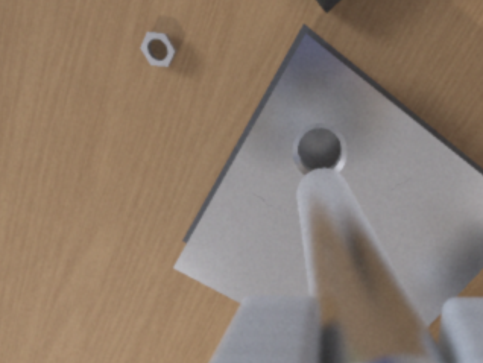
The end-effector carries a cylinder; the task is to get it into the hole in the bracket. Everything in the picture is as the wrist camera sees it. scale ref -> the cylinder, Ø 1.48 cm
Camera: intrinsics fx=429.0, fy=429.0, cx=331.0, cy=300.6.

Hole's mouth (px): [319, 152]
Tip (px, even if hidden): [322, 193]
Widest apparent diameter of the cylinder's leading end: 38 px
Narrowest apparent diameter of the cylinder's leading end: 37 px
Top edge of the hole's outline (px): [319, 128]
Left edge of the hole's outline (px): [297, 152]
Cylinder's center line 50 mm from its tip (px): [346, 264]
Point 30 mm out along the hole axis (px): [322, 175]
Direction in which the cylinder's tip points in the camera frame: [-0.11, -0.48, 0.87]
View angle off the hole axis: 11 deg
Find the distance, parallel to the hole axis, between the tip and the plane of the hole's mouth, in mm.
Hard to tell from nearly end-on: roughly 16 to 33 mm. A look from the side would settle it.
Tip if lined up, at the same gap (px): [322, 173]
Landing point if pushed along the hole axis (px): [319, 169]
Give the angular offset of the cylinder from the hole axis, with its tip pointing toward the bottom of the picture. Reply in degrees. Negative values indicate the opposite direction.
1
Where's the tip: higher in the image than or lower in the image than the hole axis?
Lower
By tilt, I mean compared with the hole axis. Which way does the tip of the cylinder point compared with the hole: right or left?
Left
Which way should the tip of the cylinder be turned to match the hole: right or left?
Right
